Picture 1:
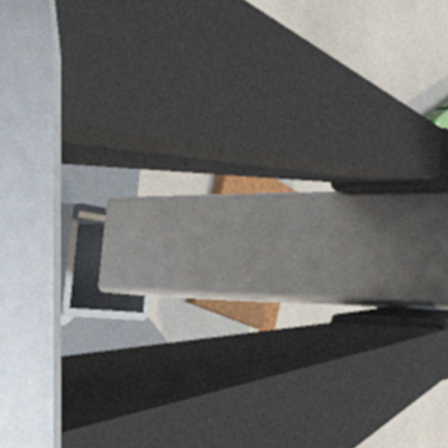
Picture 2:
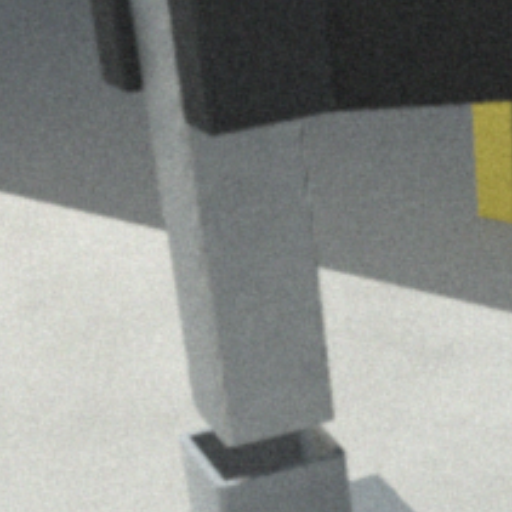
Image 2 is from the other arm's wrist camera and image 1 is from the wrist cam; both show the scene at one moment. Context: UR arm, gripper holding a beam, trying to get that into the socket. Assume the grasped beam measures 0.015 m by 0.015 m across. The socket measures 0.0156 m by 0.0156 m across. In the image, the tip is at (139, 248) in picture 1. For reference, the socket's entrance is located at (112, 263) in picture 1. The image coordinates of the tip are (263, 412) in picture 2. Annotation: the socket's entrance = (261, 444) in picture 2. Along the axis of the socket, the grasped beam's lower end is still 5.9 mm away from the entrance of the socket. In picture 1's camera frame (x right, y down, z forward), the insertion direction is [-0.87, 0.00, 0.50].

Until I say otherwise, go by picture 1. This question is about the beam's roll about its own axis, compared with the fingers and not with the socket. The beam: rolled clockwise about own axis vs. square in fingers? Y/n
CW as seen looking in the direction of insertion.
yes
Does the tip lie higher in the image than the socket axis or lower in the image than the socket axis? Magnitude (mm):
2.6 mm higher
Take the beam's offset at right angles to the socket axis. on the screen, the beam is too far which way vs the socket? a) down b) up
b
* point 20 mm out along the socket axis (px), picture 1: (203, 266)
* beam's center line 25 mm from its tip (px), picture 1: (259, 250)
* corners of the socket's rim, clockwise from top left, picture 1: (79, 210), (152, 223), (143, 313), (69, 308)
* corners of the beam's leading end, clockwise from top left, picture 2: (191, 404), (296, 379), (337, 419), (227, 448)
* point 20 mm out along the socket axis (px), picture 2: (243, 307)
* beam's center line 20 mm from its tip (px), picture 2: (244, 271)
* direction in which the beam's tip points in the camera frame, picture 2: [0.02, 0.88, 0.47]
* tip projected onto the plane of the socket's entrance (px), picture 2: (268, 451)
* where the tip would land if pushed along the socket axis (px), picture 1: (113, 248)
